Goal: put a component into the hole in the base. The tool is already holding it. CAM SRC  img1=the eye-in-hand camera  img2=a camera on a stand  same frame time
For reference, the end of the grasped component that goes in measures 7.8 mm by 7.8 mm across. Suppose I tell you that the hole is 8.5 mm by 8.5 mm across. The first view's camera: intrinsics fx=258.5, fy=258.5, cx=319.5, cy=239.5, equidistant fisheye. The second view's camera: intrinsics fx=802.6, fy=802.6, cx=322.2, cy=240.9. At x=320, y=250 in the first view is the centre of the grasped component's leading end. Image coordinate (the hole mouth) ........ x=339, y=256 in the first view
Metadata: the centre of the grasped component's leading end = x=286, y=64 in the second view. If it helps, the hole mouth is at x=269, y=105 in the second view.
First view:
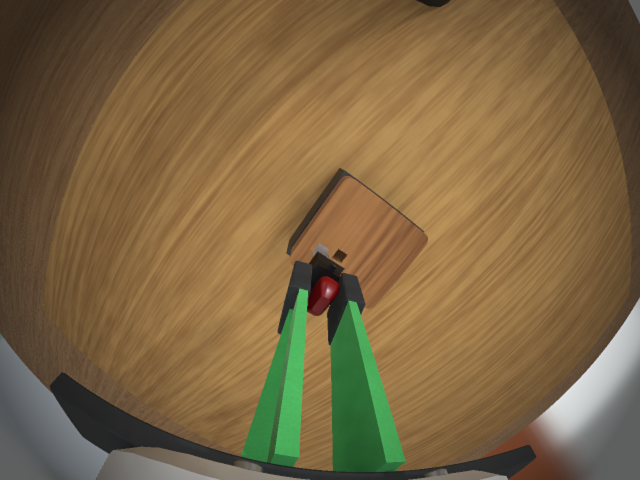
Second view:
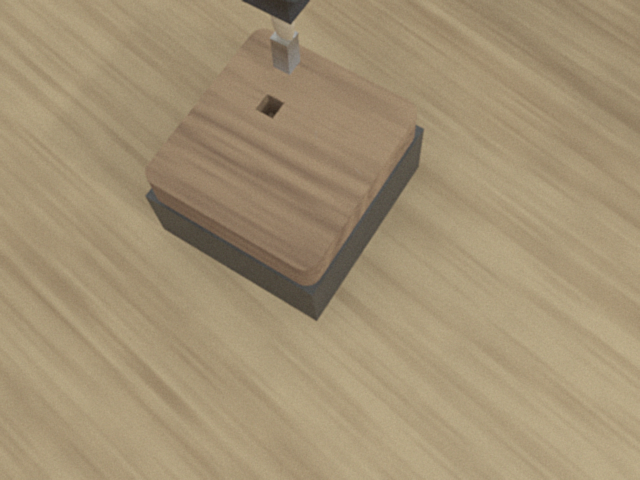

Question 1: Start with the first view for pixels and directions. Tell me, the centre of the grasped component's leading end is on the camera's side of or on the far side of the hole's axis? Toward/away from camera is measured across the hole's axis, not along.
camera's side
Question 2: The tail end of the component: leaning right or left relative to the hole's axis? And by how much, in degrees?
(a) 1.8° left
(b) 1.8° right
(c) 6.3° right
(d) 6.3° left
a
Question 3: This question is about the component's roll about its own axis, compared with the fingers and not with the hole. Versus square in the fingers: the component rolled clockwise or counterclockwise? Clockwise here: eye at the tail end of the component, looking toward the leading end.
clockwise
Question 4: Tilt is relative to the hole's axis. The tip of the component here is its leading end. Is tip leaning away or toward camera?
away
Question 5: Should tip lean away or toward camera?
toward
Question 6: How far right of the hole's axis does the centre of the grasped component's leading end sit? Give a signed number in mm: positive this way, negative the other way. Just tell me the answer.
-13
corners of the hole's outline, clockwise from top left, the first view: x=338, y=249, x=347, y=254, x=340, y=263, x=331, y=257
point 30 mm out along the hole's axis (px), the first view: x=344, y=274
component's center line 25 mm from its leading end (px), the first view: x=320, y=263
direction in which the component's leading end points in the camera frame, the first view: [0.00, -0.31, 0.95]
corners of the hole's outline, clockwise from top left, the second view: x=266, y=93, x=284, y=102, x=272, y=118, x=255, y=108
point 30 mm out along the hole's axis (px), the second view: x=261, y=61
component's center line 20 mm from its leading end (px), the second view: x=283, y=31
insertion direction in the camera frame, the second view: [0.04, 0.38, 0.92]
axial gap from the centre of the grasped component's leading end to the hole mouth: 6 mm
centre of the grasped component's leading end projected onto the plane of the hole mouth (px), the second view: x=288, y=73
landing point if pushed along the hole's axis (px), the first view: x=320, y=247
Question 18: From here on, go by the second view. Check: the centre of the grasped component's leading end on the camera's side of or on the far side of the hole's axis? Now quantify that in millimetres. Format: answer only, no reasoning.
14 mm to the far side
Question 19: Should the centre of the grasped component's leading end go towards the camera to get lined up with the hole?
yes
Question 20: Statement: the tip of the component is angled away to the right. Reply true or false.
false
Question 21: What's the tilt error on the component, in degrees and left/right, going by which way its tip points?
1.8° left
